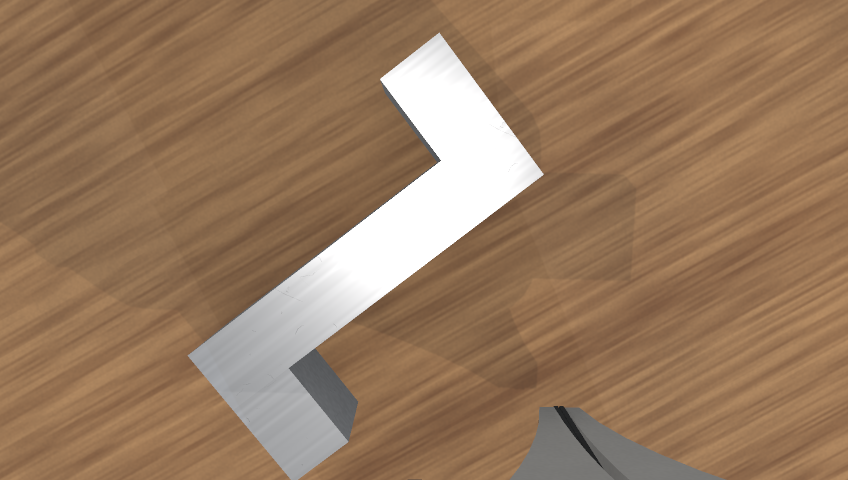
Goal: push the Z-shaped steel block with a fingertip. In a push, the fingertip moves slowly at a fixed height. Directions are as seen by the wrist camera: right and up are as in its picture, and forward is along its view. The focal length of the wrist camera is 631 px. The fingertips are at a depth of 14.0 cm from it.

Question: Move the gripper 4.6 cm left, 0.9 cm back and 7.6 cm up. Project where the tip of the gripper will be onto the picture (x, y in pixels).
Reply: (343, 63)

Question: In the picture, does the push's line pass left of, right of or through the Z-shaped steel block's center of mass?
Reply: Right of it

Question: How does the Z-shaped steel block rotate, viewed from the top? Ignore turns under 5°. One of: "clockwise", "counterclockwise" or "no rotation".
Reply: counterclockwise
